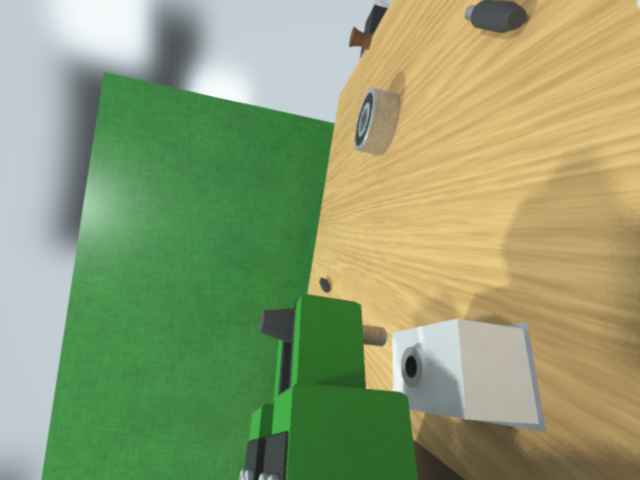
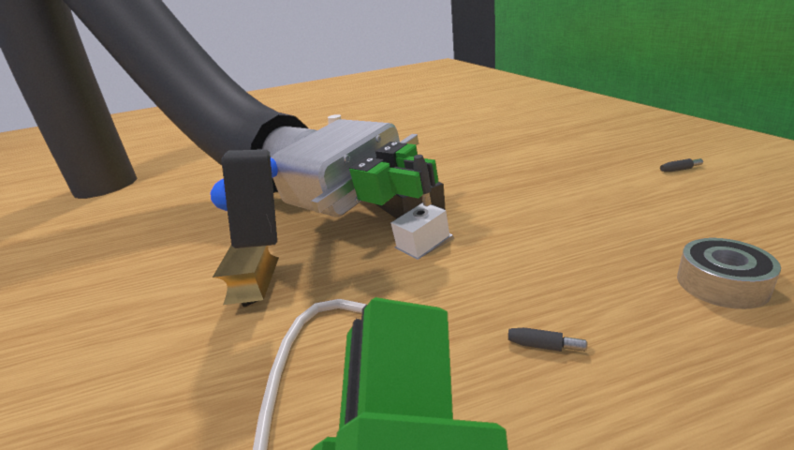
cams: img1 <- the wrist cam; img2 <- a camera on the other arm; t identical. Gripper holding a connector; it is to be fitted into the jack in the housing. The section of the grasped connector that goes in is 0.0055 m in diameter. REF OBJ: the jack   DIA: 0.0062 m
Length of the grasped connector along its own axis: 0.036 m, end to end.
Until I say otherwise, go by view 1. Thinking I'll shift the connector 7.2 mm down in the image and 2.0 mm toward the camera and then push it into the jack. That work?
Yes. It's already straight, so go ahead.
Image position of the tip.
(384, 337)
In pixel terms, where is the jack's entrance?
(411, 366)
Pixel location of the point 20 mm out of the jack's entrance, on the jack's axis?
(346, 359)
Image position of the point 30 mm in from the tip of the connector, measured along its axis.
(284, 324)
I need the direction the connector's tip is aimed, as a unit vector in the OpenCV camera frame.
[0.95, 0.19, 0.26]
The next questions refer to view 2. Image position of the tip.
(427, 205)
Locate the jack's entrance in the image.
(420, 212)
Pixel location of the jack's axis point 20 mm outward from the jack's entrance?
(415, 187)
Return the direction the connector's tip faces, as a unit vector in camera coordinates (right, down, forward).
[0.19, 0.83, 0.52]
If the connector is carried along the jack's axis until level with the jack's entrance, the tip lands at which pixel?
(429, 214)
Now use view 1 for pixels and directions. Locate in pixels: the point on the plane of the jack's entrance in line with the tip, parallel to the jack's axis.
(408, 340)
